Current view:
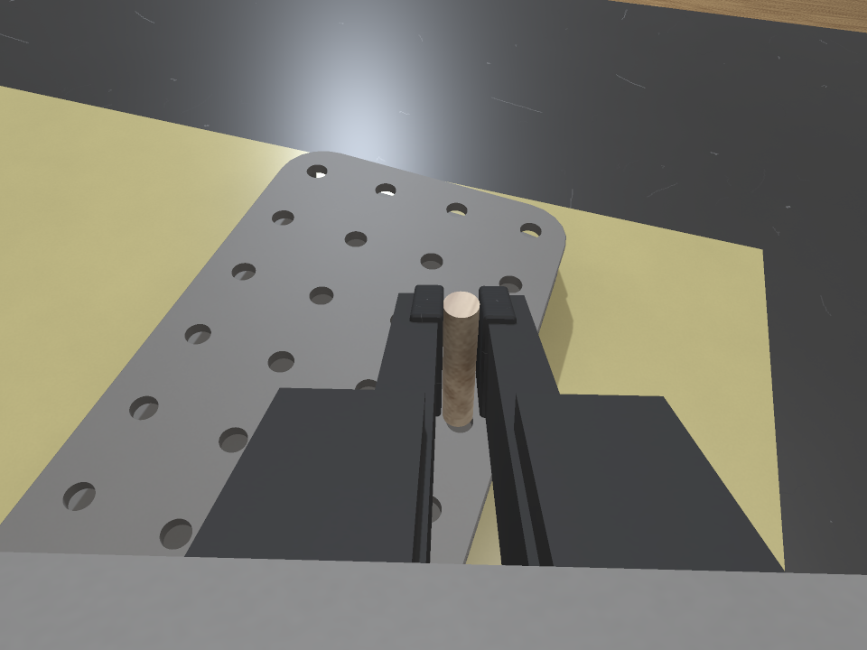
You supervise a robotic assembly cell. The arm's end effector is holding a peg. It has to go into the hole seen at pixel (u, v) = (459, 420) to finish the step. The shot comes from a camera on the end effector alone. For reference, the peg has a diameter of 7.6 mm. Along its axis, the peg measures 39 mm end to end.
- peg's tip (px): [457, 414]
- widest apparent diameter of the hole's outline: 28 px
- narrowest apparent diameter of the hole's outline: 24 px
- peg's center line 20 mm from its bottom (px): [459, 363]
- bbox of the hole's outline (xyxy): [446, 408, 473, 432]
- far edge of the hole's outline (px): [461, 409]
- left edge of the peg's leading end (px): [442, 412]
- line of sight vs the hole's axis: 31°
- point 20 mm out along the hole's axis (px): [466, 382]
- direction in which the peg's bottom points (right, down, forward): [0.01, 0.68, 0.73]
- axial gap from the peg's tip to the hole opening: 2.62 cm
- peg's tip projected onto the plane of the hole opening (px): [449, 462]

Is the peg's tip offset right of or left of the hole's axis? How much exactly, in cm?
0.08 cm left

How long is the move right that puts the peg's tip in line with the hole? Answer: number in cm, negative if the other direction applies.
0.08

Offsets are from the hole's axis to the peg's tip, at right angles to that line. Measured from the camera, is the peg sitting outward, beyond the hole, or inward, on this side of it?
Inward

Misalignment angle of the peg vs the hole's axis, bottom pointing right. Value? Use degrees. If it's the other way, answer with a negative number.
4

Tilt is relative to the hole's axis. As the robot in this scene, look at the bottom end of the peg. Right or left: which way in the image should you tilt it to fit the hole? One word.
left

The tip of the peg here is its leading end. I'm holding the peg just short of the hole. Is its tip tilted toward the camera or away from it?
Toward the camera.

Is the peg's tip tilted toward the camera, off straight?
Yes.
